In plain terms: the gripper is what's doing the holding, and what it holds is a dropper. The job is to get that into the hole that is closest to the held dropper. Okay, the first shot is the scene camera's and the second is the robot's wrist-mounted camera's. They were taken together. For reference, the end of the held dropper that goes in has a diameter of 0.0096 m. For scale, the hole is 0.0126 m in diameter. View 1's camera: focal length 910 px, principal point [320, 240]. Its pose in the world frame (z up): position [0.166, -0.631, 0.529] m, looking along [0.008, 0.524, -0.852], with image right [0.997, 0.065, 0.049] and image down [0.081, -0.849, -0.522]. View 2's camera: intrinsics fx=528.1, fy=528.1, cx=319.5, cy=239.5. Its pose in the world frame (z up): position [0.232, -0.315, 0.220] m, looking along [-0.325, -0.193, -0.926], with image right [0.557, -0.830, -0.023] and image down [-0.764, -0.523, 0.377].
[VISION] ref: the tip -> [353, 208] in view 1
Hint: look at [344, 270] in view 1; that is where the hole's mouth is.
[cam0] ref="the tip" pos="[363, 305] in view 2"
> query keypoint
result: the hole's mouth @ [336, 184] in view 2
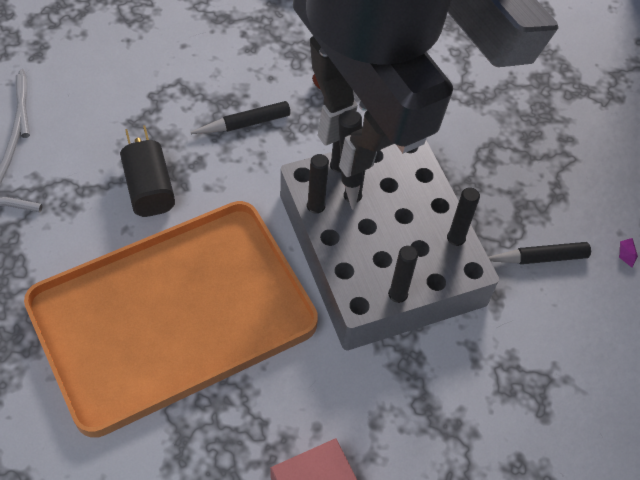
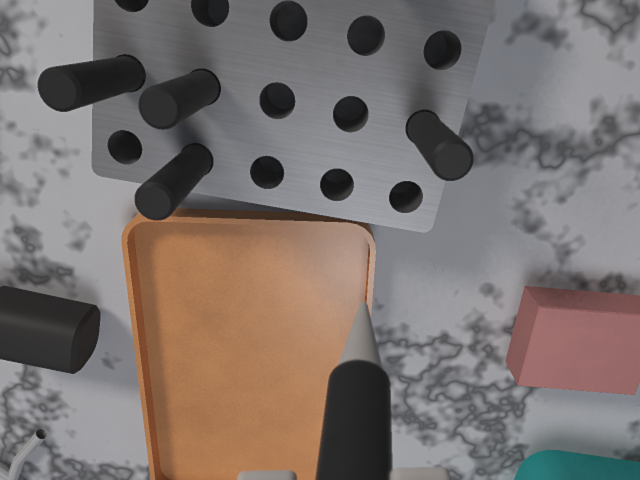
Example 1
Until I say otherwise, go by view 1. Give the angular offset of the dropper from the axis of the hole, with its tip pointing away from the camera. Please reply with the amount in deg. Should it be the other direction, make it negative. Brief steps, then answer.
Tip at [353, 208]
50 mm back along its center line: [351, 150]
If it were straight, that would be at [361, 153]
The difference has a component of 1.8 px away from the camera
At about 1.59 px/mm, that's 1.8 / 1.59 = 1.1 mm
Its tail end leans asin(1.1 / 50) = 1° that way, so its tip points toward the camera
Answer: -1
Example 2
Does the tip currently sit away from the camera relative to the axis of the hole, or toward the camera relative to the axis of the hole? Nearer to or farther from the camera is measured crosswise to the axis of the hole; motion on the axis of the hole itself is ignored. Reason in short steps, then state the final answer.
View 1: tip at [353, 208], hole at [344, 270]
View 2: tip at [363, 305], hole at [336, 184]
Let g be the gap along the axis, d the offset away from view 1's camera, and s the offset to the right in view 1
s ≈ -0.2 mm
In view 1 it looks 34.7 mm out along the axis: 0.5 g + 0.87 d = 34.7
In view 2 it looks 27.5 mm out along the axis: 0.28 g - 0.62 d - 0.73 s = 27.5
Solving: g = 81.8 mm, d = -7.2 mm
Answer: toward
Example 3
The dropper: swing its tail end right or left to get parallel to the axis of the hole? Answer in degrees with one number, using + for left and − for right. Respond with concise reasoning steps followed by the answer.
Tip at [353, 208]
50 mm back along its center line: [351, 150]
If it were straight, that would be at [361, 153]
The difference has a component of 10.2 px left
At about 1.99 px/mm, that's 10.2 / 1.99 = 5.1 mm
Its tail end leans asin(5.1 / 50) = 6° that way, so its tip points right
Answer: -6
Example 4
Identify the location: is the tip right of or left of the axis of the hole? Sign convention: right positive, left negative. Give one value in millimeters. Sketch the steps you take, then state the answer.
Tip at [353, 208], hole at [344, 270]
Gap along the axis ≈ 82.1 mm
Pushed straight in, it lands at [342, 280]
Its miss has a component of 0.3 px left
Scale that way ≈ 1.6 px/mm
Offset = 0.3 / 1.6 = 0.2 mm
Answer: -0.2
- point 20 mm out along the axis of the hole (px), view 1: [346, 254]
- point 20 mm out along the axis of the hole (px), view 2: [337, 201]
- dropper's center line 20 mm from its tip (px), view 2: [360, 362]
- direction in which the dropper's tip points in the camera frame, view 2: [0.10, -0.44, 0.89]
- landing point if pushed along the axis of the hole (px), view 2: [351, 196]
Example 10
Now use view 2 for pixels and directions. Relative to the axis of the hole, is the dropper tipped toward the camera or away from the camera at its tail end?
away
